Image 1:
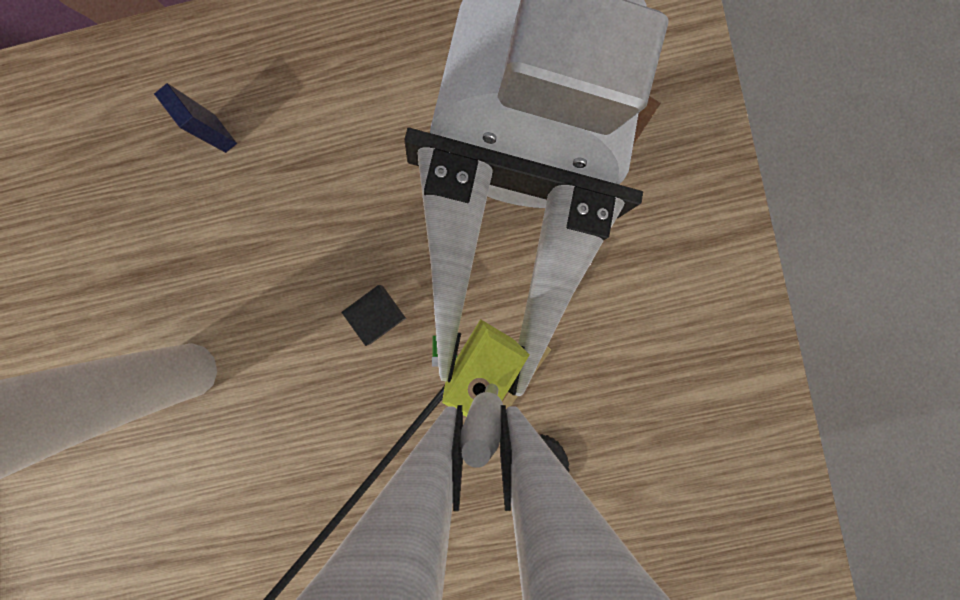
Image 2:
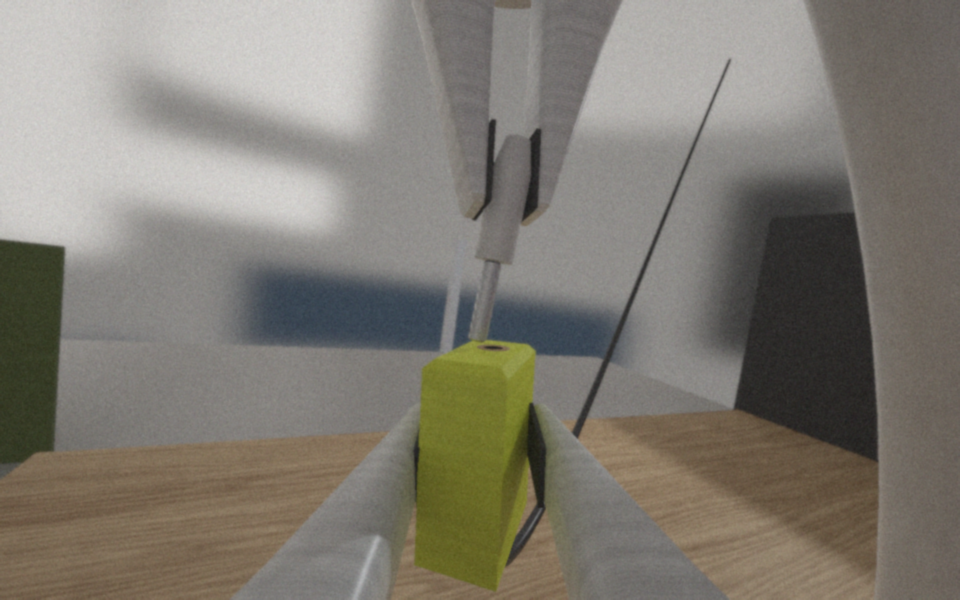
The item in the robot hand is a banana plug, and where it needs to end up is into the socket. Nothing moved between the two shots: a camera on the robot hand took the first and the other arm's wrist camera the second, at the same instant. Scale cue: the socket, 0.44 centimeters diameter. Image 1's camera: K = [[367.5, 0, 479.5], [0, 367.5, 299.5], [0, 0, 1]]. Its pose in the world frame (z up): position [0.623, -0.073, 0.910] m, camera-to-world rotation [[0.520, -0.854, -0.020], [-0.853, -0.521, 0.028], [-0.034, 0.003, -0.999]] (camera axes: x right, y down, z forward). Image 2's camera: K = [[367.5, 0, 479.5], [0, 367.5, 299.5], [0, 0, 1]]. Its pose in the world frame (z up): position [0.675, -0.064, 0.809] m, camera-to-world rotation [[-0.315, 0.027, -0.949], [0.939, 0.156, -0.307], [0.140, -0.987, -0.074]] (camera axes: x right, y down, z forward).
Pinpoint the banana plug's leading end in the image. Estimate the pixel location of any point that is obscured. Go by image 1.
(492, 389)
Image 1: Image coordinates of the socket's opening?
(479, 389)
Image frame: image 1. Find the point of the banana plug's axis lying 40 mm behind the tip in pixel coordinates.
(478, 443)
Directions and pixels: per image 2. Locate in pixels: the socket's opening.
(493, 347)
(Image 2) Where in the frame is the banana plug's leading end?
(476, 341)
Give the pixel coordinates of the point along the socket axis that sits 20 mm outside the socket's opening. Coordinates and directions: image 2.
(498, 258)
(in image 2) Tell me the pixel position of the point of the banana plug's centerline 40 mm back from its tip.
(513, 161)
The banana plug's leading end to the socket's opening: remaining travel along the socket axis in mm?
1.5 mm
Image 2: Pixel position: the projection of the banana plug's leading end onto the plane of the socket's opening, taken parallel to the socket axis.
(476, 348)
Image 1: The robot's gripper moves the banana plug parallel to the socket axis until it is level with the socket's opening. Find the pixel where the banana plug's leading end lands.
(491, 388)
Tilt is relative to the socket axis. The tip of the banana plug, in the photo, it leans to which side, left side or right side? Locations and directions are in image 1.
right
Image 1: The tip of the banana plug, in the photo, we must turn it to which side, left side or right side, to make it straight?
left
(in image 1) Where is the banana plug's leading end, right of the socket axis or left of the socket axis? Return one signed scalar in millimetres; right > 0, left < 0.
3.9
